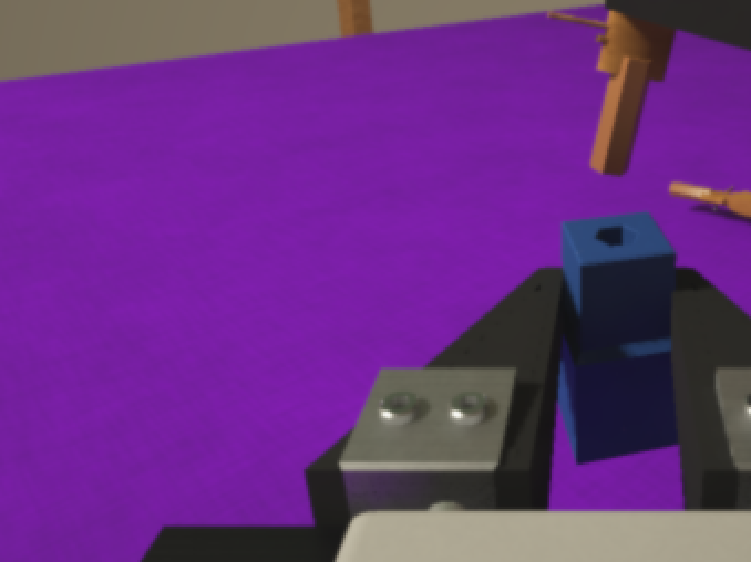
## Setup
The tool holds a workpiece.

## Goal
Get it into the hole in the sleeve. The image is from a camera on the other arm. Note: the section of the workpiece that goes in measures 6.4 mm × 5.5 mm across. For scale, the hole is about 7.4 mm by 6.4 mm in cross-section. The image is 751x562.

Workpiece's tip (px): (608, 169)
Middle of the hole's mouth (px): (616, 235)
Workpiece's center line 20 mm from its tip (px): (637, 47)
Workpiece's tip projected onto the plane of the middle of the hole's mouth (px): (608, 237)
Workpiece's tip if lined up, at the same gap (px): (617, 167)
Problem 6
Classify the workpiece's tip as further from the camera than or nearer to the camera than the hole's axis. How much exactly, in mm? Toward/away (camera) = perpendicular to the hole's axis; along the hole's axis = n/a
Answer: Nearer, 1 mm
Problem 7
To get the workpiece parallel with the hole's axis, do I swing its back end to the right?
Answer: No
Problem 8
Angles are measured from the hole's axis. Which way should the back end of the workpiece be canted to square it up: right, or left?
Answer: It should be canted left.
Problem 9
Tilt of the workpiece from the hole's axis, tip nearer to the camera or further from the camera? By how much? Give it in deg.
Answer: Nearer, 7°
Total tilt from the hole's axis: 14°
